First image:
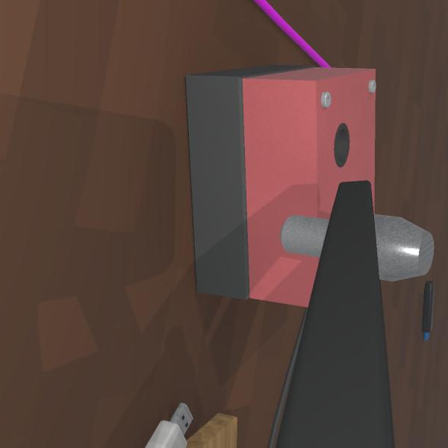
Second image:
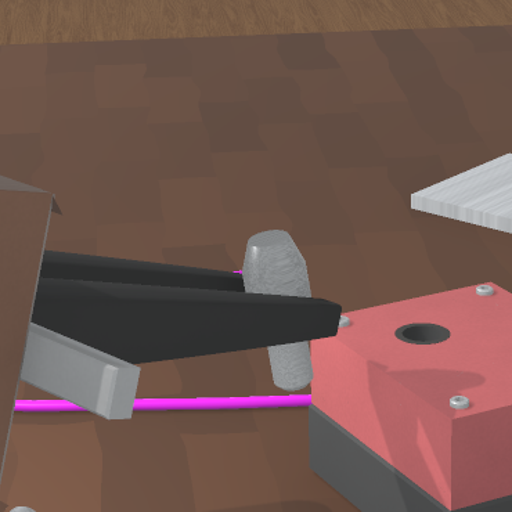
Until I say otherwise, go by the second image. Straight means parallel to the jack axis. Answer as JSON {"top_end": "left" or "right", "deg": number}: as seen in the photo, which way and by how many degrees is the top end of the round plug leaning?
{"top_end": "left", "deg": 8}

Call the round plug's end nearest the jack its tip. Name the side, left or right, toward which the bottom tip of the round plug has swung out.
right

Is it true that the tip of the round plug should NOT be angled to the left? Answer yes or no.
no

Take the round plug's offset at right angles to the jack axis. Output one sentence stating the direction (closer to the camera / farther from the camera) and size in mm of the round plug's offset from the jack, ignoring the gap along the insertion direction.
The round plug is 33 mm closer to the camera.

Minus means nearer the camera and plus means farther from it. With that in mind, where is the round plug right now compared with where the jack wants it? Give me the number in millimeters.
-33 mm

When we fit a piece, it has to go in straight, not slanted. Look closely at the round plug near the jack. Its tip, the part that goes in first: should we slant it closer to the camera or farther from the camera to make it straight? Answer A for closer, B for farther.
A

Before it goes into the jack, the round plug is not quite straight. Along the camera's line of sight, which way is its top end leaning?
Toward the camera

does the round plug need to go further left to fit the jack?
no

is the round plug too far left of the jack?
yes

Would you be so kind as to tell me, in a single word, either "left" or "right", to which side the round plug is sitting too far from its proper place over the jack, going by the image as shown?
left
